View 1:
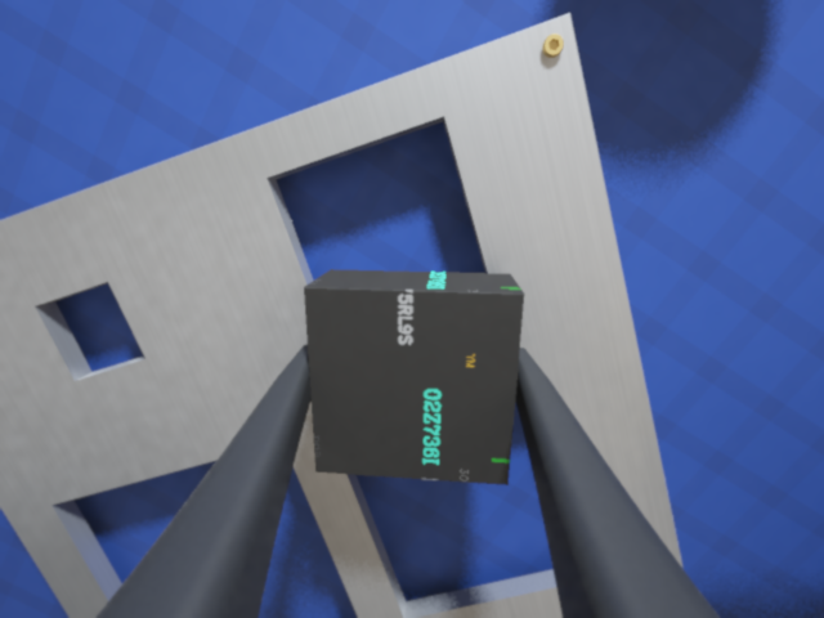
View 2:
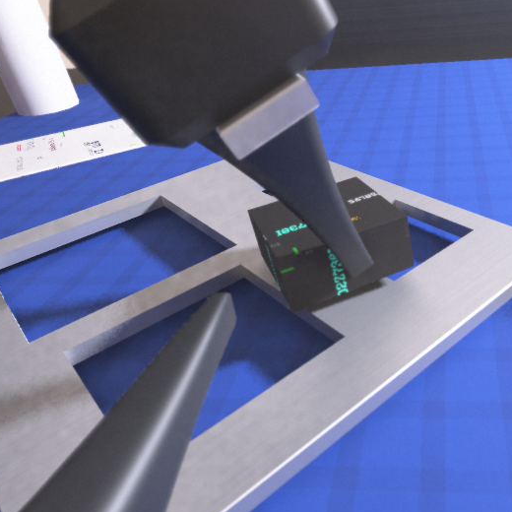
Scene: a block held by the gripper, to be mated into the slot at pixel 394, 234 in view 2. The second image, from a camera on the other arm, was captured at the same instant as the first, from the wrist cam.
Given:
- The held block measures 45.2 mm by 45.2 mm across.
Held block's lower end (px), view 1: (418, 355)
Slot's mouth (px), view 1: (383, 239)
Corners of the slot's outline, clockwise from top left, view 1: (266, 177), (444, 115), (494, 297), (330, 346)
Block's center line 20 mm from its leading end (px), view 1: (410, 389)
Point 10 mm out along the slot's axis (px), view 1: (378, 242)
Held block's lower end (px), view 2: (333, 261)
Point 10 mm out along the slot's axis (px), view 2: (392, 213)
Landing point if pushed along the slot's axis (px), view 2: (334, 268)
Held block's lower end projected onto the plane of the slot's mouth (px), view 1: (418, 351)
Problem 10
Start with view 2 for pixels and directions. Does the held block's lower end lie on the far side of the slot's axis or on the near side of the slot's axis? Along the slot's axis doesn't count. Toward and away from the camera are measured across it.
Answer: Near side
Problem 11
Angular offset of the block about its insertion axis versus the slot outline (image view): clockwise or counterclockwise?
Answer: clockwise
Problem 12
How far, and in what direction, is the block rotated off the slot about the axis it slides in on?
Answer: 18.2 degrees clockwise
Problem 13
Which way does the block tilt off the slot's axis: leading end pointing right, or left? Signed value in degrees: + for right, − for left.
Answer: 3.1
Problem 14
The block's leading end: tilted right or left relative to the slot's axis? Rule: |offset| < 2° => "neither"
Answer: Right
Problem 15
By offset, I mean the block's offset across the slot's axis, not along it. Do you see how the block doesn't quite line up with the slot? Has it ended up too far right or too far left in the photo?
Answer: It's ended up too far left.
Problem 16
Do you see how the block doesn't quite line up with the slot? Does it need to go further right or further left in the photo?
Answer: It needs to go further right.
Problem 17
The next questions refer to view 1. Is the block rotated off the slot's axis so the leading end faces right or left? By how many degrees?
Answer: Right, 3.1°
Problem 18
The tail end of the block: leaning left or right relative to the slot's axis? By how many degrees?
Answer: Left, 3.1°
